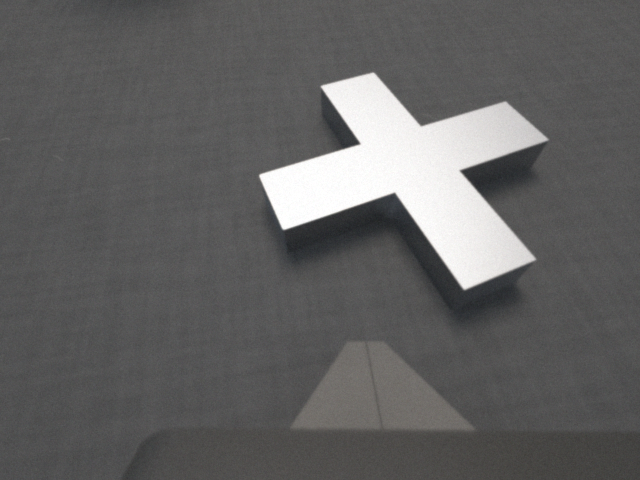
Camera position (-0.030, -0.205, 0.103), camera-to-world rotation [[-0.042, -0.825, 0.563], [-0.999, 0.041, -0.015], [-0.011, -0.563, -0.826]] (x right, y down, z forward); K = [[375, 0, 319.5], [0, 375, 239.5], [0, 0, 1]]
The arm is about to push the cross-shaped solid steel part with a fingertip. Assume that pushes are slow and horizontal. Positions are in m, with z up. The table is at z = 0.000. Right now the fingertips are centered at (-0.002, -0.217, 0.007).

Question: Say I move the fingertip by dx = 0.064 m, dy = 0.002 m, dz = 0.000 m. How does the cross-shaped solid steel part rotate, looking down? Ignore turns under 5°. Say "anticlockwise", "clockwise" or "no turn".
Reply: clockwise
